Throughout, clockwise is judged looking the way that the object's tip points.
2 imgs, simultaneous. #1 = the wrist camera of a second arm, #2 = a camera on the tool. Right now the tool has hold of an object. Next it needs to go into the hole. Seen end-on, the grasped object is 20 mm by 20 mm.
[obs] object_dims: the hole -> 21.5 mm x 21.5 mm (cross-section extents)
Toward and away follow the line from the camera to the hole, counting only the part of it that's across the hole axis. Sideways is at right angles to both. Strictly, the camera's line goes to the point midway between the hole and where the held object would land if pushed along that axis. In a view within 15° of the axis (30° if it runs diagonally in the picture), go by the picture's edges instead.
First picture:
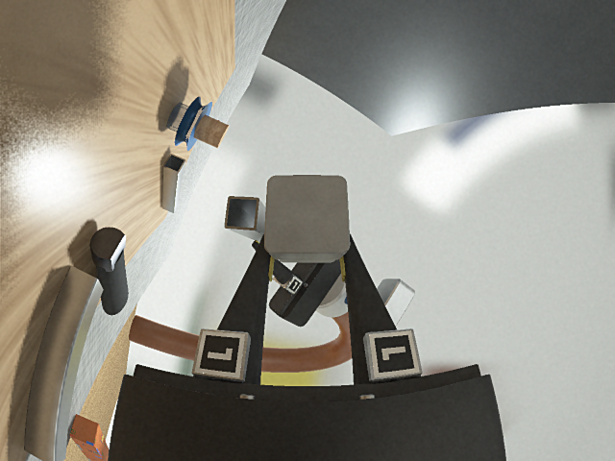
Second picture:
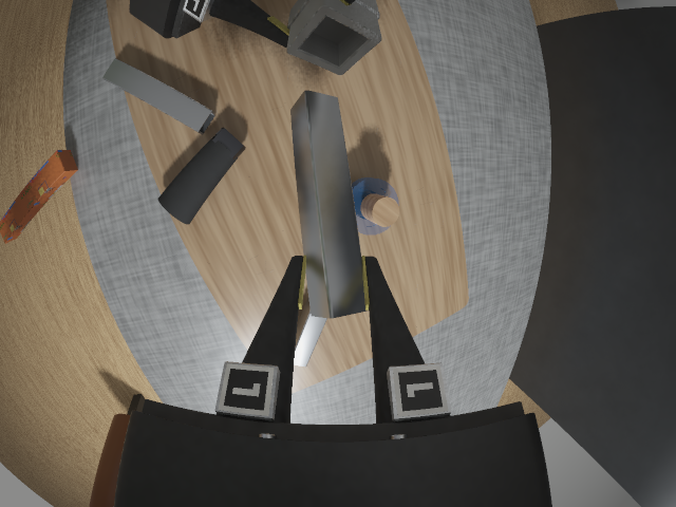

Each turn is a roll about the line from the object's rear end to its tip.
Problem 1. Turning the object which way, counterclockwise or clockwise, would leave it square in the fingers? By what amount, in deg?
31° counterclockwise
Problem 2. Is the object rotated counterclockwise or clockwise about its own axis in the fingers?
Clockwise
